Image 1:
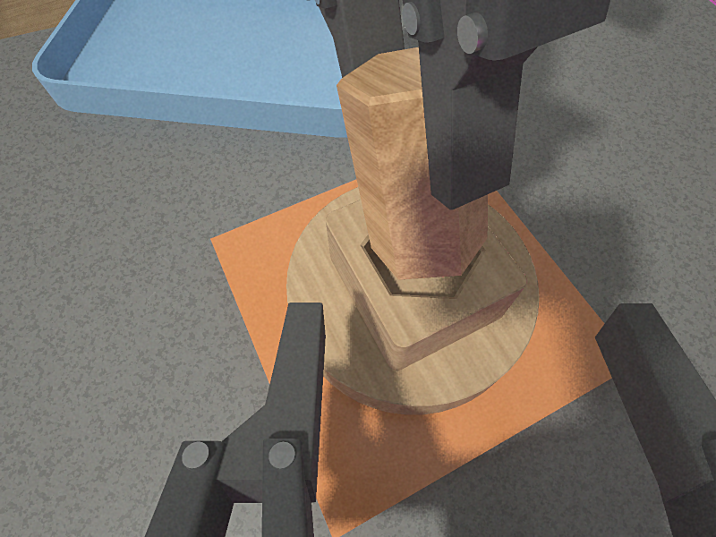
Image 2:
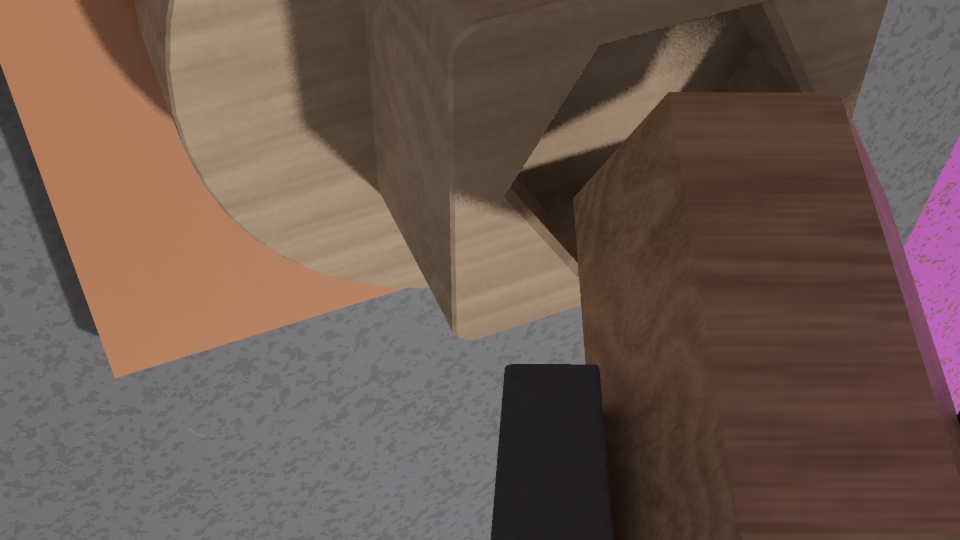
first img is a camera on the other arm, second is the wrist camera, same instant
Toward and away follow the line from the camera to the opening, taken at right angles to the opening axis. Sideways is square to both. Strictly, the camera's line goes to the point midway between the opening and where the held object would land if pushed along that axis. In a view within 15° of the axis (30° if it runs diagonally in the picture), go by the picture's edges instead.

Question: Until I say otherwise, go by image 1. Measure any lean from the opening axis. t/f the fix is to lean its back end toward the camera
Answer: true
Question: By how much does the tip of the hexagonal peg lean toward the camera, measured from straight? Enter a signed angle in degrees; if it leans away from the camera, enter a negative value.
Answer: 17°
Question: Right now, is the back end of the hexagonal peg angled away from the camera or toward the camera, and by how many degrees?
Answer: Away from the camera, 17 degrees
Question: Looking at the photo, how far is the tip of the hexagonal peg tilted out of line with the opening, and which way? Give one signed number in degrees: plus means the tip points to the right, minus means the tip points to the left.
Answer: 15°
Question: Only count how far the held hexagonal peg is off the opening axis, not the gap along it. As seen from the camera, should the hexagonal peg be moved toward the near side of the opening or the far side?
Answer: far
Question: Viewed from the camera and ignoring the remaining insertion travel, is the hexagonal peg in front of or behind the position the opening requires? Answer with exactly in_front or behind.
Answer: in_front
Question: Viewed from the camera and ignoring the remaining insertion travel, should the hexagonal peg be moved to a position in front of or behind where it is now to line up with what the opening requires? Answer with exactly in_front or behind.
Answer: behind
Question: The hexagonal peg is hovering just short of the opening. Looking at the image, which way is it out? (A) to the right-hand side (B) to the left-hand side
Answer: A
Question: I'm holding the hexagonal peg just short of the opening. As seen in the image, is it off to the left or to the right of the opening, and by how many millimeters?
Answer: To the right, 1.5 mm
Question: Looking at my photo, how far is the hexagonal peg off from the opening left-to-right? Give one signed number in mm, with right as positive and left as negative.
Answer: +1.5 mm
